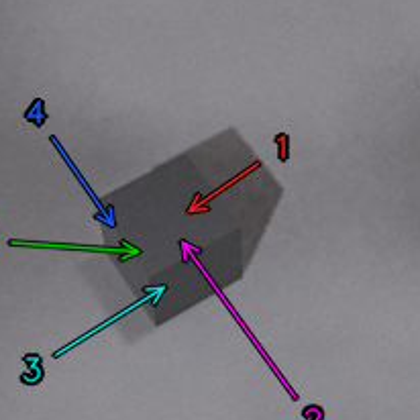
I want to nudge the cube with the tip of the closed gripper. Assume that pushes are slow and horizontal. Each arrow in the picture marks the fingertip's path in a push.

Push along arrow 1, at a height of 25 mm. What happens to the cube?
It slides along with almost no turn.
